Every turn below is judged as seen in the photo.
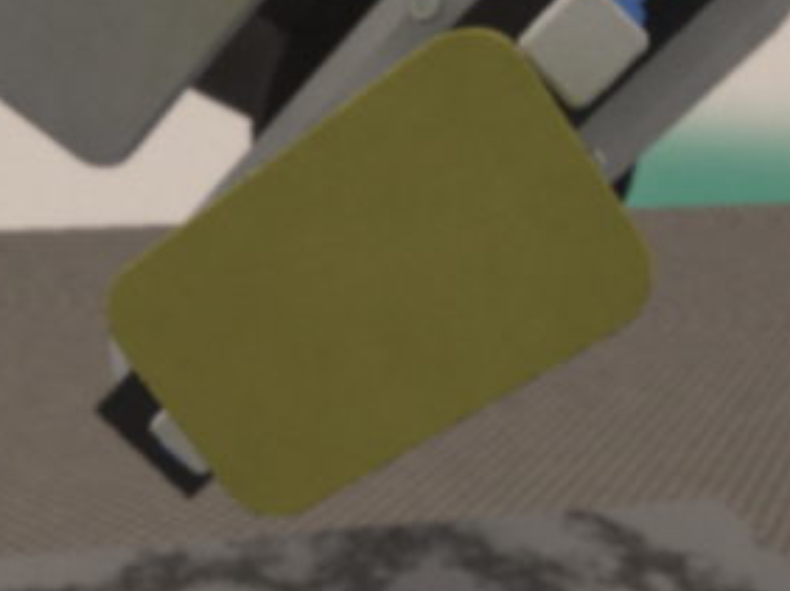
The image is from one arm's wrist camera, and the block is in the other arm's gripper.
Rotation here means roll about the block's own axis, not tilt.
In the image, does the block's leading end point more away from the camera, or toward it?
Toward

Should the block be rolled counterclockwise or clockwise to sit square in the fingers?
Counterclockwise
